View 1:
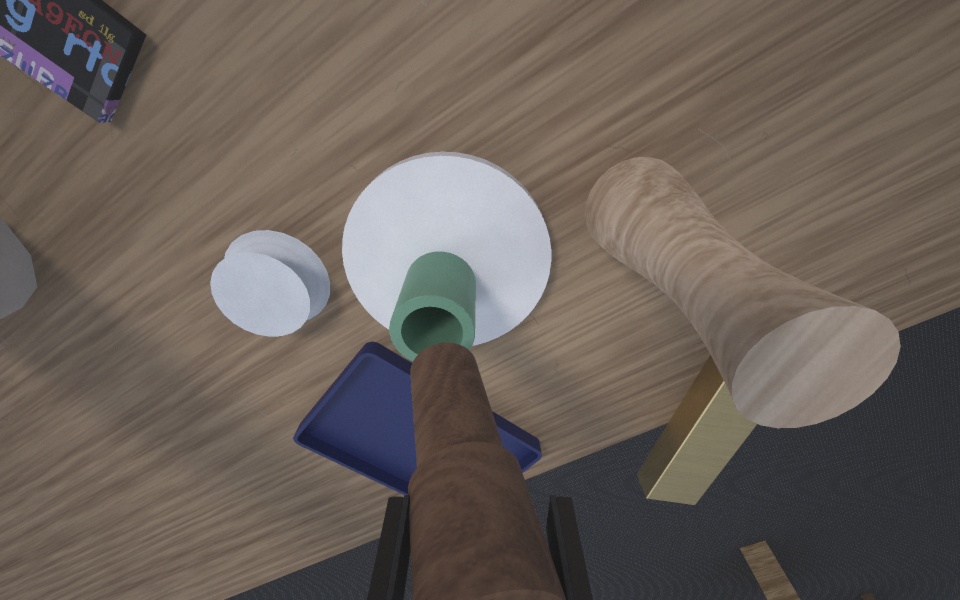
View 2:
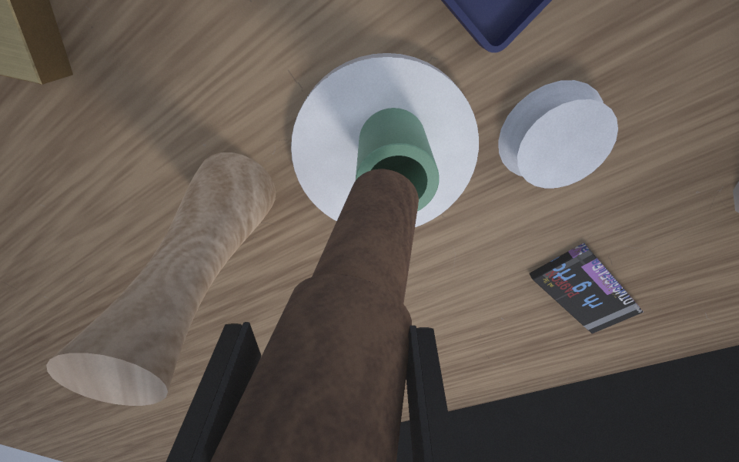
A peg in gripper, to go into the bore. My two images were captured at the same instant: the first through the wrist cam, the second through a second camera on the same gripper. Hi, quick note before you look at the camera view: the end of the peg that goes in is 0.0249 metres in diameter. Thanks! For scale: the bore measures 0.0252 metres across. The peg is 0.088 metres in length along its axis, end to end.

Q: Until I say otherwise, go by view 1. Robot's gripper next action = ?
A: Tilt the peg's back end 10° left and 5° to the far side, pivoting on its leading end. Shift the peg 6.4 mm left and 3.1 mm to the near side. Then guide it straight in.
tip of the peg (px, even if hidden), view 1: [443, 367]
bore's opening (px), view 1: [432, 333]
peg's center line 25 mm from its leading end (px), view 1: [452, 413]
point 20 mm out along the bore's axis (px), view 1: [426, 364]
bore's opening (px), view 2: [397, 183]
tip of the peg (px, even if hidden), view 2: [385, 196]
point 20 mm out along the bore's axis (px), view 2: [400, 211]
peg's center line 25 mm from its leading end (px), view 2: [371, 241]
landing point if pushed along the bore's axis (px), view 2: [383, 174]
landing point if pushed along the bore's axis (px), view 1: [446, 341]
